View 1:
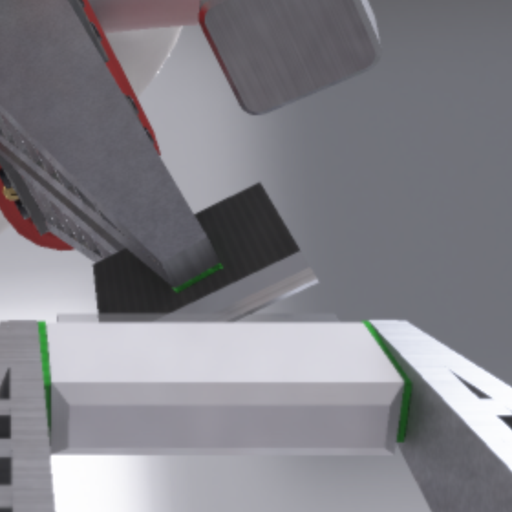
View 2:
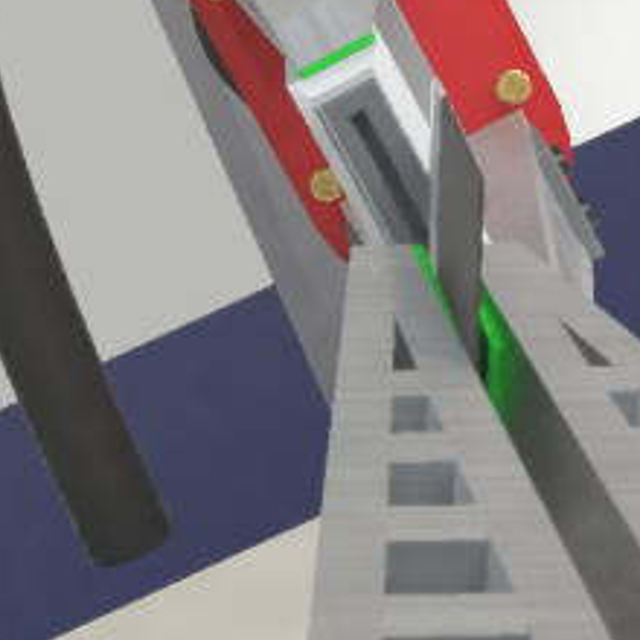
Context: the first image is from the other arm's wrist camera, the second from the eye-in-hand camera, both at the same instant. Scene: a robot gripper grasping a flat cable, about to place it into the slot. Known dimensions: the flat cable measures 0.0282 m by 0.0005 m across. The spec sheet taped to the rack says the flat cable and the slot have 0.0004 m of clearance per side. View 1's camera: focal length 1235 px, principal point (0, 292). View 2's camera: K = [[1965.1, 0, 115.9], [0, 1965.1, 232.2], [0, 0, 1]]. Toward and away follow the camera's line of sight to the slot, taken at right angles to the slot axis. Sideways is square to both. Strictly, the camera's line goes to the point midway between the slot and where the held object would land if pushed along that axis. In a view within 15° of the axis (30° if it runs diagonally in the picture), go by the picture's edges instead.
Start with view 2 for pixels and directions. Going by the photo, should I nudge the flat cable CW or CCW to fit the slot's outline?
Nudge it 29° CCW.
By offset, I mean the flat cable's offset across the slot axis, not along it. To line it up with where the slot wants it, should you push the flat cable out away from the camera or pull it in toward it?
Push out
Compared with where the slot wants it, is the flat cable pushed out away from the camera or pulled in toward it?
Pulled in
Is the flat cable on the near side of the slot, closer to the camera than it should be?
Yes
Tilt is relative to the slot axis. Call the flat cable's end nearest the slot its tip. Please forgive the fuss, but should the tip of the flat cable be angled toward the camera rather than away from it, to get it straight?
Yes
